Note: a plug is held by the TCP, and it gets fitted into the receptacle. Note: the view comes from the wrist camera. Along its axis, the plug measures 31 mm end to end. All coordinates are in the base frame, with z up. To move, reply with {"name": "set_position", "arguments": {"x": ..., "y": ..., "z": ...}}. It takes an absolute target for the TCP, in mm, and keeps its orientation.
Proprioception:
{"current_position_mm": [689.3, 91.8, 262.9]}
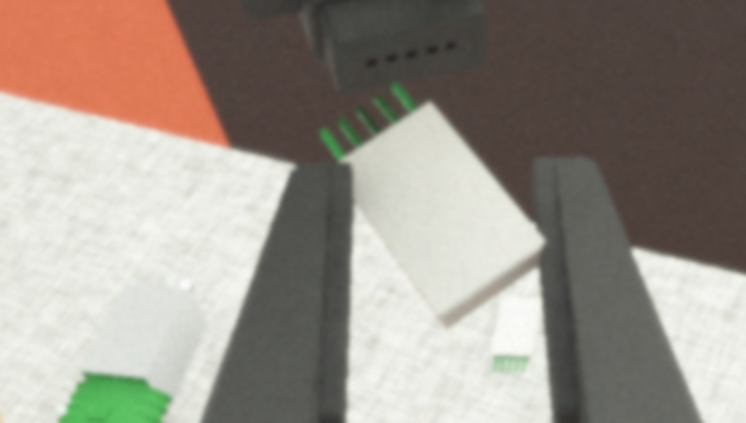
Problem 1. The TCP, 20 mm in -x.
{"name": "set_position", "arguments": {"x": 669.3, "y": 91.8, "z": 262.9}}
